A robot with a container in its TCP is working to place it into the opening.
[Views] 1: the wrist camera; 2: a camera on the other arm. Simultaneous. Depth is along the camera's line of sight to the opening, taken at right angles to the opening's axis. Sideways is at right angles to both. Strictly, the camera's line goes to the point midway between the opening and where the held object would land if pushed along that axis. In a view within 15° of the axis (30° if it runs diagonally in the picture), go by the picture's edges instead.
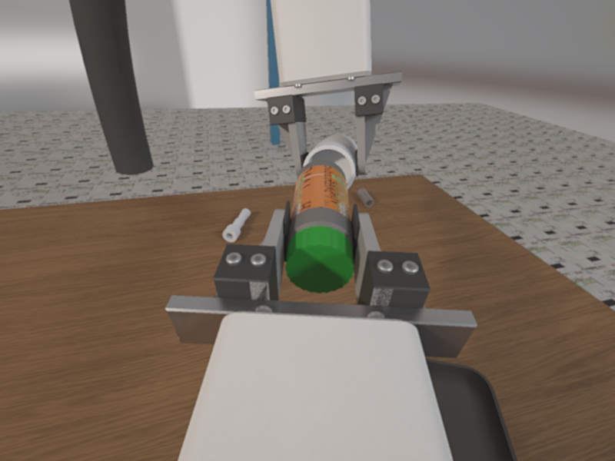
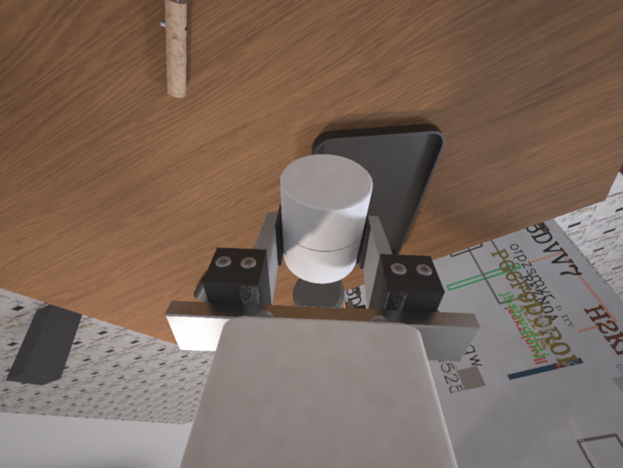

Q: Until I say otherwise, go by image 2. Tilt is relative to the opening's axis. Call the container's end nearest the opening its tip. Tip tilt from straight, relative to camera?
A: 12° toward the camera.
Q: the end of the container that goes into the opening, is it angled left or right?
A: left
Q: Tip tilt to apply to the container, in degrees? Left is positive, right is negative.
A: -8°
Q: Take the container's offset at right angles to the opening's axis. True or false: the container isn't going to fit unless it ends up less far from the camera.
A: False
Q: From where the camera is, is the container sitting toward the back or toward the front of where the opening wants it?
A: front
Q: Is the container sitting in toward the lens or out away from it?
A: in
